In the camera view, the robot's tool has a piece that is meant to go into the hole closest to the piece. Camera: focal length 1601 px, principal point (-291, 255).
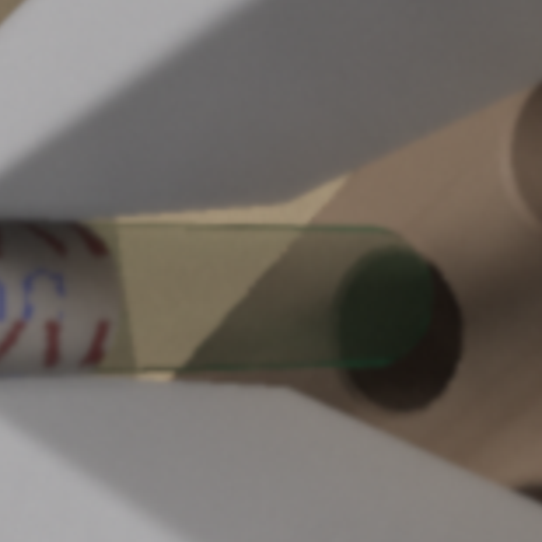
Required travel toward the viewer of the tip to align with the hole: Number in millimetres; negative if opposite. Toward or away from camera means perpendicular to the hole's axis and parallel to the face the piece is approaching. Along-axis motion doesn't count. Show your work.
Tip at (381, 295), hole at (392, 332)
Gap along the axis ≈ 2.2 mm
Pushed straight in, it lands at (405, 296)
Its miss has a component of 13.1 px toward the viewer
Scale that way ≈ 11.31 px/mm
Offset = 13.1 / 11.31 = 1.2 mm
So: -1.2
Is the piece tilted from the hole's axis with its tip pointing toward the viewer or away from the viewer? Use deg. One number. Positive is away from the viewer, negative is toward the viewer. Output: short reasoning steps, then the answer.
Tip at (381, 295)
30 mm back along its center line: (19, 298)
If it were straight, that would be at (9, 289)
The difference has a component of 10.2 px toward the viewer
At about 9.24 px/mm, that's 10.2 / 9.24 = 1.1 mm
Its back end leans asin(1.1 / 30) = 2° that way, so its tip points away from the viewer
So: +2
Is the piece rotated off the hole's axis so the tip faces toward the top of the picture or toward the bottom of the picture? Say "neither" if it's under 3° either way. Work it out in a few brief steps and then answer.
Tip at (381, 295)
30 mm back along its center line: (19, 298)
If it were straight, that would be at (9, 289)
The difference has a component of 8.7 px toward the bottom of the picture
At about 16.42 px/mm, that's 8.7 / 16.42 = 0.5 mm
Its back end leans asin(0.5 / 30) = 1° that way, so its tip points toward the top of the picture
So: neither
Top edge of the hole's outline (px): (392, 252)
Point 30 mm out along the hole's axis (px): (28, 330)
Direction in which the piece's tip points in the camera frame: [0.91, 0.01, 0.42]
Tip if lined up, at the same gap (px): (368, 332)
